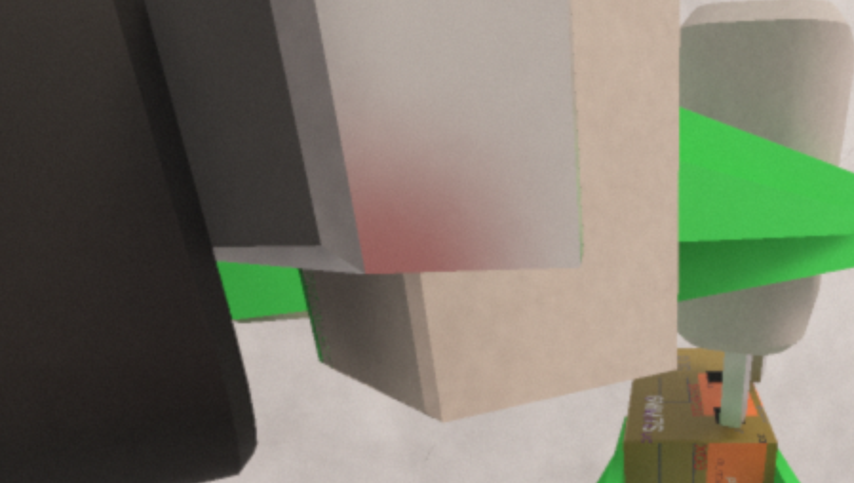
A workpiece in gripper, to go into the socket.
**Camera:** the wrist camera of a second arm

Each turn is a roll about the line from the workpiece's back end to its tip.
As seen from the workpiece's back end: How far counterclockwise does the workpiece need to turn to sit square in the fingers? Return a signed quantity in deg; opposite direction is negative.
-24
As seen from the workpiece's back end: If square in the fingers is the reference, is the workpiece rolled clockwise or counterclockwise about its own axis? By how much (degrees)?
Counterclockwise, 24 degrees
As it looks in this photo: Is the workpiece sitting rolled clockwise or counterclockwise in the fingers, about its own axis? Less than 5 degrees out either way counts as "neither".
Counterclockwise
